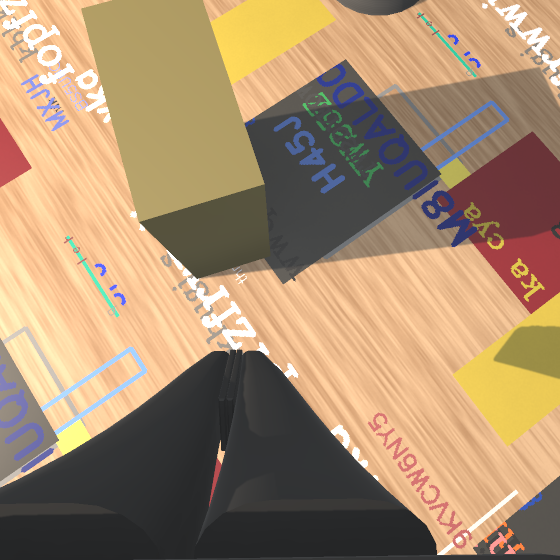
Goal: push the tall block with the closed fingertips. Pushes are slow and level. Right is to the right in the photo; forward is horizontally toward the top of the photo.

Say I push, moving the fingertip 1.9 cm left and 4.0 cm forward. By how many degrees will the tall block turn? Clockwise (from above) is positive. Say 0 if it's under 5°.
11
